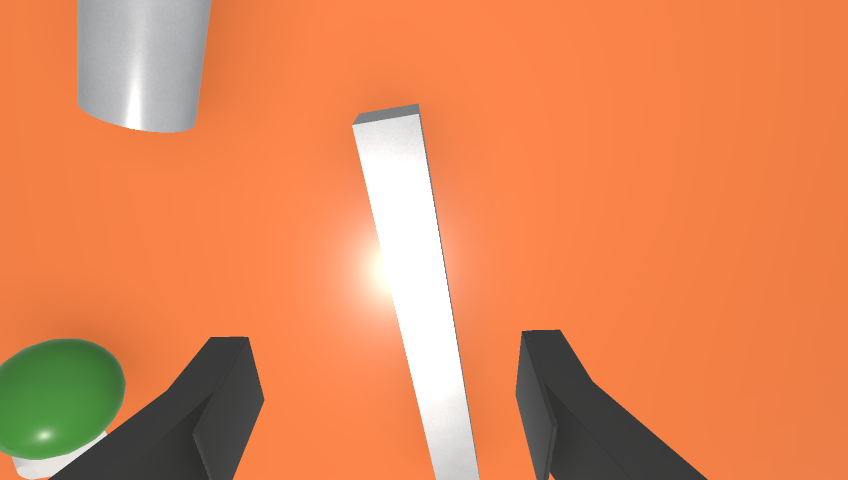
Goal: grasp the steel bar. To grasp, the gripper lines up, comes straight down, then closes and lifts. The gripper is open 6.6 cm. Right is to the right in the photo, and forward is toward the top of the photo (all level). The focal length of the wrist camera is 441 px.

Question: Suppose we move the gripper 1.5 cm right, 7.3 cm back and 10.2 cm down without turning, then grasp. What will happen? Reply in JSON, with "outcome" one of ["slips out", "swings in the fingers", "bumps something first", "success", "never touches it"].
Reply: {"outcome": "success"}
